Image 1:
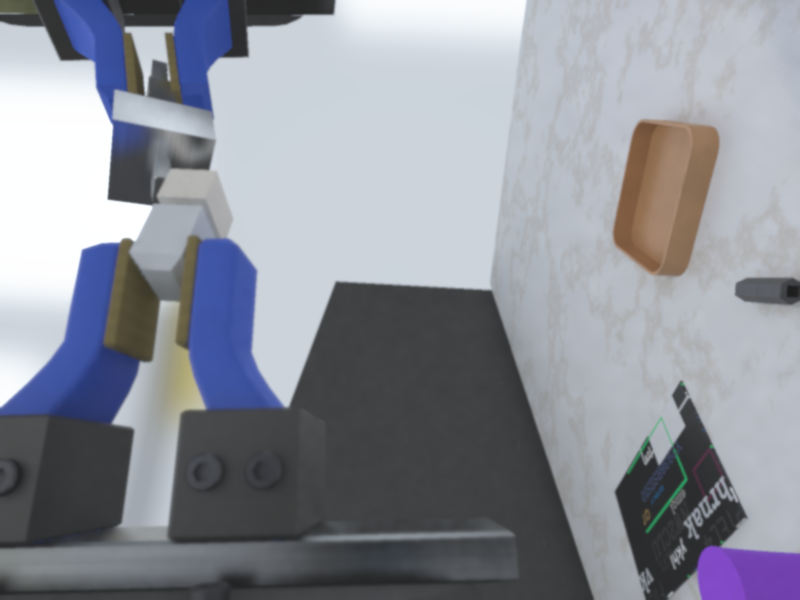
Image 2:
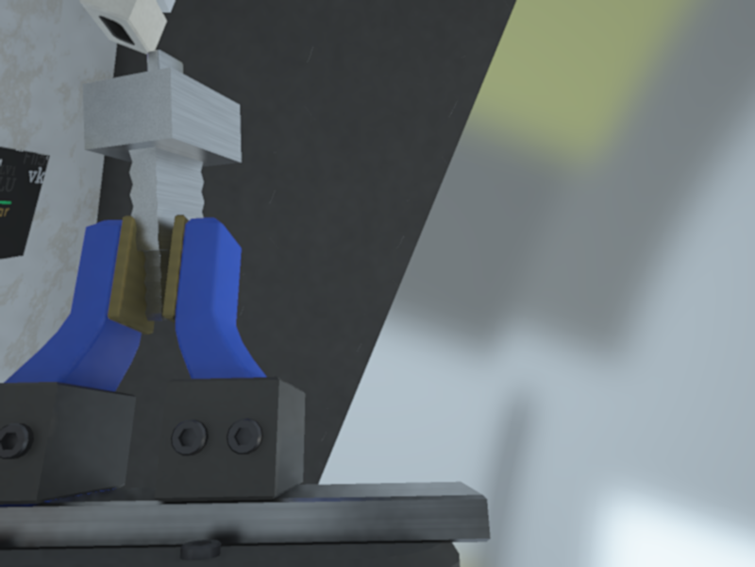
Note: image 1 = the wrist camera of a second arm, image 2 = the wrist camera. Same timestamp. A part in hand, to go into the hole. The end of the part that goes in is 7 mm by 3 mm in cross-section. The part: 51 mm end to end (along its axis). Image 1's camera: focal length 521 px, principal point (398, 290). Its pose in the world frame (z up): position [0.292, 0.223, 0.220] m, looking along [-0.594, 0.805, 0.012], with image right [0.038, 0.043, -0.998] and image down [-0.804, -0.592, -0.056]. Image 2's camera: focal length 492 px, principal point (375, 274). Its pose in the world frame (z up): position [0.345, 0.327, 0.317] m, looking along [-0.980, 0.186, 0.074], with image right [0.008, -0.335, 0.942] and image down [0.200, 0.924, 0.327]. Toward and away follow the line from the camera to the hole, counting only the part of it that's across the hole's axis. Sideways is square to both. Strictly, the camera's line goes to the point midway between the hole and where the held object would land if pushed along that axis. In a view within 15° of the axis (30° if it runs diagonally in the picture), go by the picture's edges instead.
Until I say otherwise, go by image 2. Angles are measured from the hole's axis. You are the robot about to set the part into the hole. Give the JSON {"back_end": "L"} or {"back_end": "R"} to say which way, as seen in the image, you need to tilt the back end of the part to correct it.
{"back_end": "L"}
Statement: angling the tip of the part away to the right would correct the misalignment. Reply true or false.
true
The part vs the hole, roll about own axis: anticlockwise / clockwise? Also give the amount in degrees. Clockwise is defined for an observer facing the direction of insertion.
anticlockwise, 25.1°
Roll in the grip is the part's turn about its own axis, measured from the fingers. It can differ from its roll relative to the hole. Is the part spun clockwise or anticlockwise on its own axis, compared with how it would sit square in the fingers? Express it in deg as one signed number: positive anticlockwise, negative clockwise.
17.8
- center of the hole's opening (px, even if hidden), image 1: (204, 193)
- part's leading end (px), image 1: (161, 190)
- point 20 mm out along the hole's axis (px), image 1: (229, 134)
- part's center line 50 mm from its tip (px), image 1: (157, 78)
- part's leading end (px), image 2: (165, 57)
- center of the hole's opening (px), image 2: (117, 31)
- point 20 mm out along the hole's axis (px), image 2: (77, 126)
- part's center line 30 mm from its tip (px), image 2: (169, 212)
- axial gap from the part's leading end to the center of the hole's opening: 1.3 mm
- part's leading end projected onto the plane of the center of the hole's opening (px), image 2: (167, 52)
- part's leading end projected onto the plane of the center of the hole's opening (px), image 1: (159, 194)
